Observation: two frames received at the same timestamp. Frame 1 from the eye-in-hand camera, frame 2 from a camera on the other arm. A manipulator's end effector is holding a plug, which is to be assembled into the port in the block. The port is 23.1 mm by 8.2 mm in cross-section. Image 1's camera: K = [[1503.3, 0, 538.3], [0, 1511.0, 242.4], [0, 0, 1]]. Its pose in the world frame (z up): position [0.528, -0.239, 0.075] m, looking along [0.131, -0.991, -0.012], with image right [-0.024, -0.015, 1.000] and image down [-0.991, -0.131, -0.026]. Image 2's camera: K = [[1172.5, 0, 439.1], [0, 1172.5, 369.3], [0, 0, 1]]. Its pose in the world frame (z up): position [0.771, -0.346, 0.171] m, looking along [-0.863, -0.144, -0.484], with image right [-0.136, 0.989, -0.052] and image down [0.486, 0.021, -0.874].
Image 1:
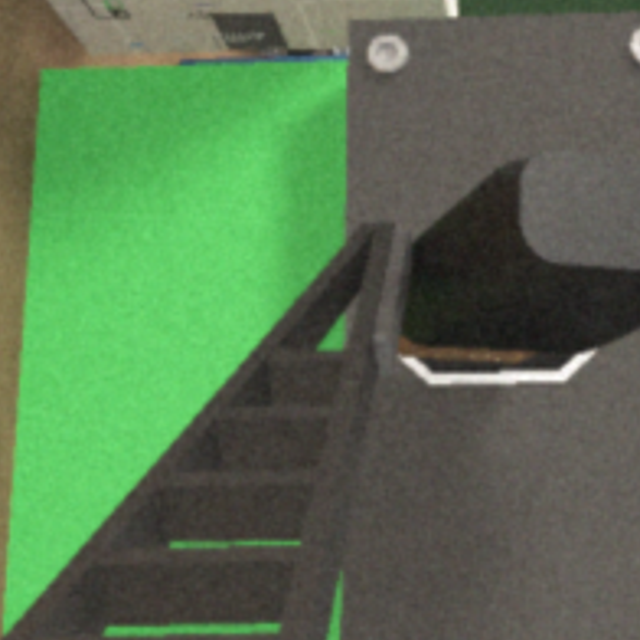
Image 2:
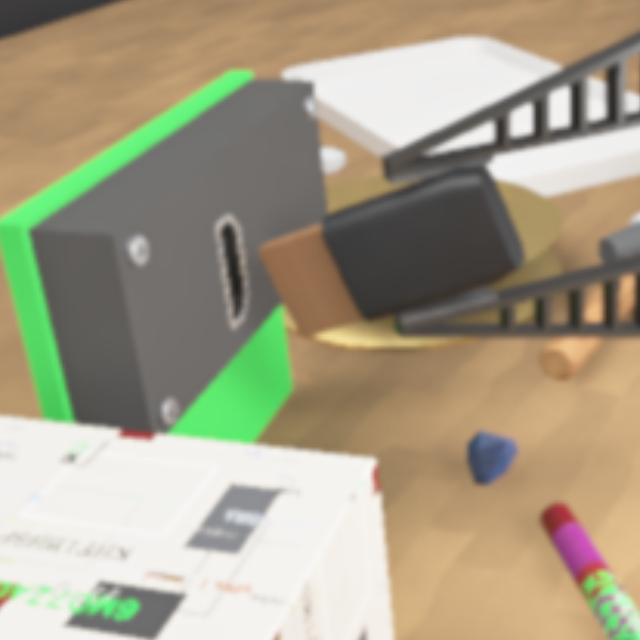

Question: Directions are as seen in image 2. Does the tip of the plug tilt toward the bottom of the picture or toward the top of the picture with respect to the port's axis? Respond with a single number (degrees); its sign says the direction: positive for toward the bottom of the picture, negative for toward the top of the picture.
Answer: +20
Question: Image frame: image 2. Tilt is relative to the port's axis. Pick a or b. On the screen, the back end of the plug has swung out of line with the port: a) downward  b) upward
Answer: b
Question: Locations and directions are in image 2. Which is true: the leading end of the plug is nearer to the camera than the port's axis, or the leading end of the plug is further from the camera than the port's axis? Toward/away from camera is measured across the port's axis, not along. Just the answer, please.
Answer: Further
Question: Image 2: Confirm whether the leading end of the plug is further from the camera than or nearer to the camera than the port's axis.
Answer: Further
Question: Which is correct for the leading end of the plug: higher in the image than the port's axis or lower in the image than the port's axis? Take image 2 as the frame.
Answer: Lower
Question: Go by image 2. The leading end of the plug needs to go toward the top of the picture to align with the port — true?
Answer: Yes
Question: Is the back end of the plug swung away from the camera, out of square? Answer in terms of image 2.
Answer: No
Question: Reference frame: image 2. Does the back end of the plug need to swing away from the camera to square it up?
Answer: Yes
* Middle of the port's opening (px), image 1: (496, 341)
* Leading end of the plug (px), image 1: (455, 328)
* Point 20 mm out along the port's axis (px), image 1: (488, 306)
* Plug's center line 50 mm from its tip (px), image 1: (622, 223)
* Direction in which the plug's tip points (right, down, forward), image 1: [-0.35, 0.24, 0.91]
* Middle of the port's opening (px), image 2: (233, 269)
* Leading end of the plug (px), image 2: (285, 289)
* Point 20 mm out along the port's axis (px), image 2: (317, 275)
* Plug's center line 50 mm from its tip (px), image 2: (487, 222)
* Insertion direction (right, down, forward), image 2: [-0.96, -0.08, 0.26]
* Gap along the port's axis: 12 mm
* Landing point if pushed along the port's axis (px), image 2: (237, 285)
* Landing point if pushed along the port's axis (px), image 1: (462, 347)
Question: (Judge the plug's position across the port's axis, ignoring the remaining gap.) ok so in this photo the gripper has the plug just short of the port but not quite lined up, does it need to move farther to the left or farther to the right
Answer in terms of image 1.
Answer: farther to the right
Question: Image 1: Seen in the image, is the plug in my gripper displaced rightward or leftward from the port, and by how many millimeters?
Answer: Leftward, 4 mm
